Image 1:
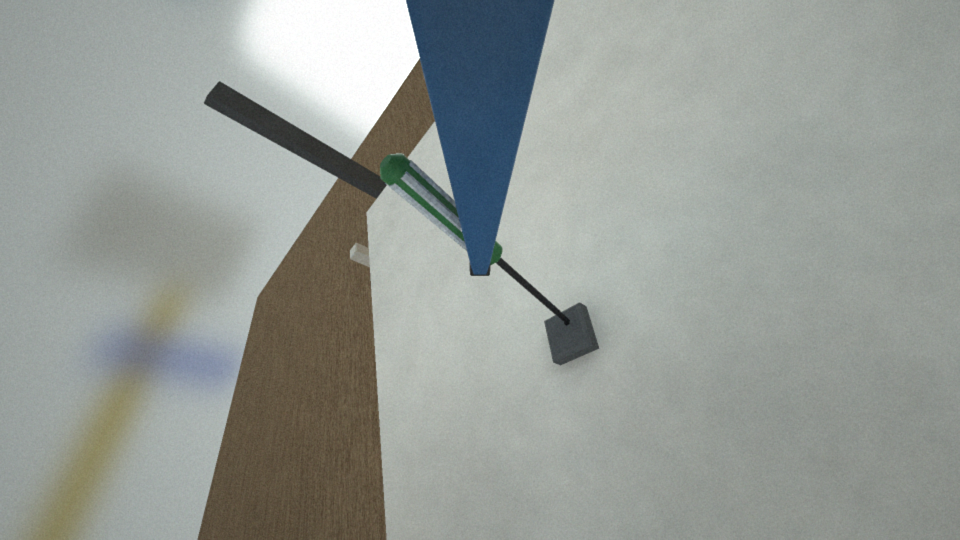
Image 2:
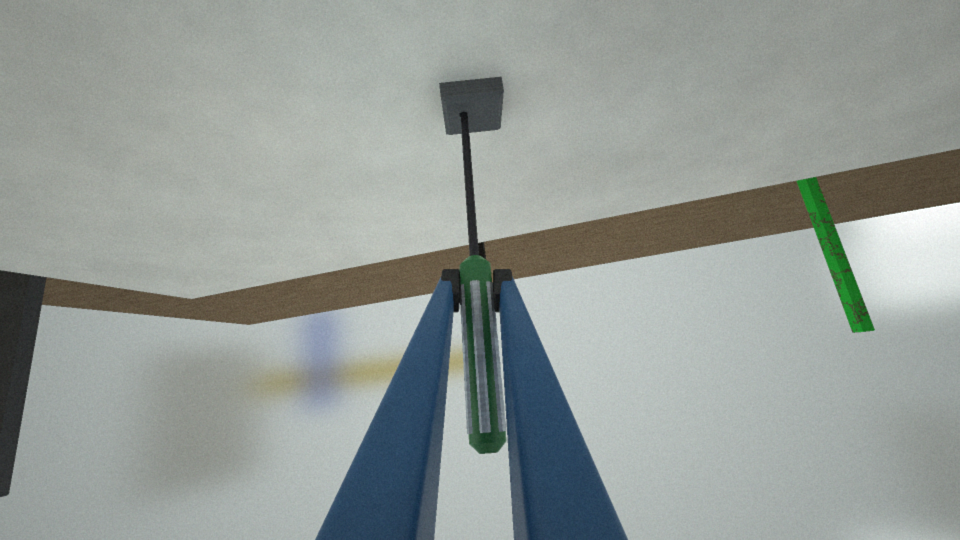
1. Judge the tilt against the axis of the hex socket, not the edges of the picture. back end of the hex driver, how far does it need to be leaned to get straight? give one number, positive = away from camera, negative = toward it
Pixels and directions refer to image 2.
+9°

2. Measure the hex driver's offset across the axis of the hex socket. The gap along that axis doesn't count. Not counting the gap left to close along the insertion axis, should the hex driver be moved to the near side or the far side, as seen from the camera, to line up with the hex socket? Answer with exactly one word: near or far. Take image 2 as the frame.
far

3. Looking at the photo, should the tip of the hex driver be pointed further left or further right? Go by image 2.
It should be pointed further left.

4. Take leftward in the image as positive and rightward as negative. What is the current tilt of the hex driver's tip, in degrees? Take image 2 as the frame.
-2°

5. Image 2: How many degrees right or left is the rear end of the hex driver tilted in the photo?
2° left.
